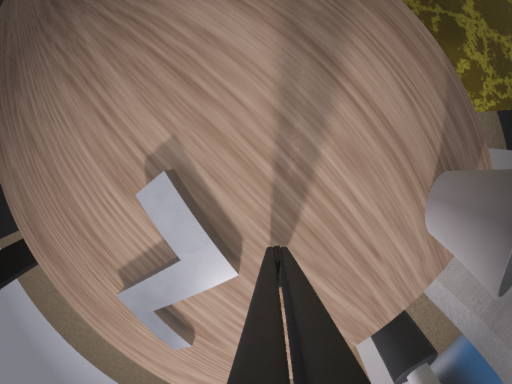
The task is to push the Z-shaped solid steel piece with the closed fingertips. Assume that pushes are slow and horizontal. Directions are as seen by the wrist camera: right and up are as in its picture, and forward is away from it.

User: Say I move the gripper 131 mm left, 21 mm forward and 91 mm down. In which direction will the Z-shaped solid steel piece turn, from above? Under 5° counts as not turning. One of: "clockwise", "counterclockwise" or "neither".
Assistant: clockwise

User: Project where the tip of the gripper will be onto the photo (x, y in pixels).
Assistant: (135, 326)
